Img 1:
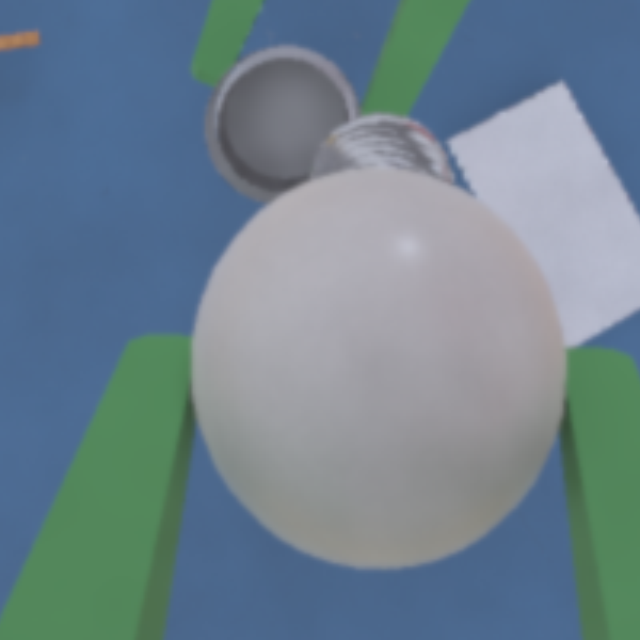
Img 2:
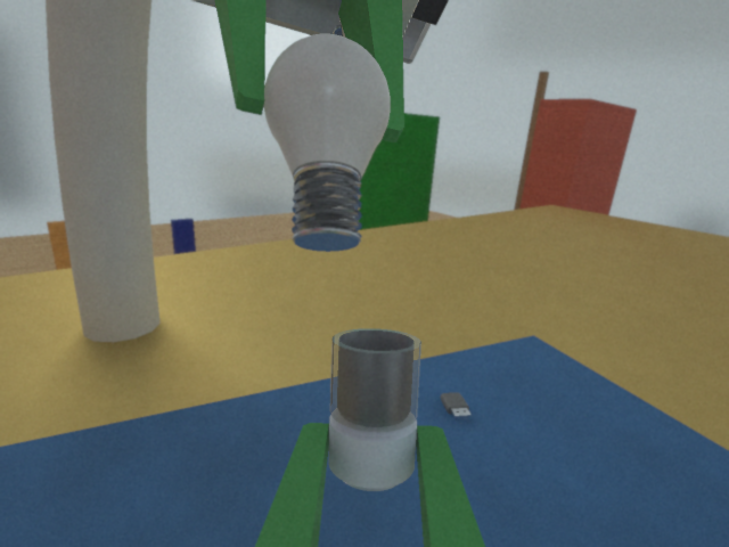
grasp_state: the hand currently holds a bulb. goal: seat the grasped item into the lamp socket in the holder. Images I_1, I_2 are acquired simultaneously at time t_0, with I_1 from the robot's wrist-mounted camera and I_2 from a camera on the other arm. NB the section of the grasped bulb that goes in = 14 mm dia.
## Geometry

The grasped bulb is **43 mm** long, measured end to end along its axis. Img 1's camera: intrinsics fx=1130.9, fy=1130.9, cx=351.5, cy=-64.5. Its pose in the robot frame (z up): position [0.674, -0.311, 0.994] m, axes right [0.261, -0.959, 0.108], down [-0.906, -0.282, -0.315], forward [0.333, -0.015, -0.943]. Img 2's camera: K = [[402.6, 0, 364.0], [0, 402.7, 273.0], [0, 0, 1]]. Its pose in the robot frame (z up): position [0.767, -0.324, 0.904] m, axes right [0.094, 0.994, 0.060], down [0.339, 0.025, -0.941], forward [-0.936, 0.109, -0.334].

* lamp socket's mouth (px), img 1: [283, 125]
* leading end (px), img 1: [381, 176]
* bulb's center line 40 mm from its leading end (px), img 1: [376, 445]
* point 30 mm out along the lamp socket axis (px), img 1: [278, 148]
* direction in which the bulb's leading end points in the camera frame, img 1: [0.03, -0.22, 0.98]
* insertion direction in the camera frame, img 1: [-0.04, 0.10, 0.99]
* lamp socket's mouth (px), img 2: [376, 339]
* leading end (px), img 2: [326, 242]
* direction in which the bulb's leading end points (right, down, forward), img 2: [0.01, 0.98, -0.21]
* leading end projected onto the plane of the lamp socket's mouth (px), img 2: [324, 338]
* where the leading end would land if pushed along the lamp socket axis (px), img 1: [369, 157]

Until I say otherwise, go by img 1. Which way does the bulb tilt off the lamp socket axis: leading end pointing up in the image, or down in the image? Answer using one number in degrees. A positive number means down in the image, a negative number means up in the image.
-18

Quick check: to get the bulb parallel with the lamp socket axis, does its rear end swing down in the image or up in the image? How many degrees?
up, 18°

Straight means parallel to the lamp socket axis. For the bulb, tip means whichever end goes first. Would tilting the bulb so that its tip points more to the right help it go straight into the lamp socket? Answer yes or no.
no

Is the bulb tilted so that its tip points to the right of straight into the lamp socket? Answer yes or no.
yes

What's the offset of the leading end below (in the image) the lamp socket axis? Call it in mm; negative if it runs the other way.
+4

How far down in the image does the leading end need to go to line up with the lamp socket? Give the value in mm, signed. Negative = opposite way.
-4

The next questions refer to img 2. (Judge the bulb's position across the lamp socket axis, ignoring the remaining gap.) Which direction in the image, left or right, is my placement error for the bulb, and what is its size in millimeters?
Left, 11 mm

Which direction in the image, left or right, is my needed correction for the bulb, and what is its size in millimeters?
Right, 11 mm

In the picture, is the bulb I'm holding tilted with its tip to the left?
No

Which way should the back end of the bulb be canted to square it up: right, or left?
It should be canted right.
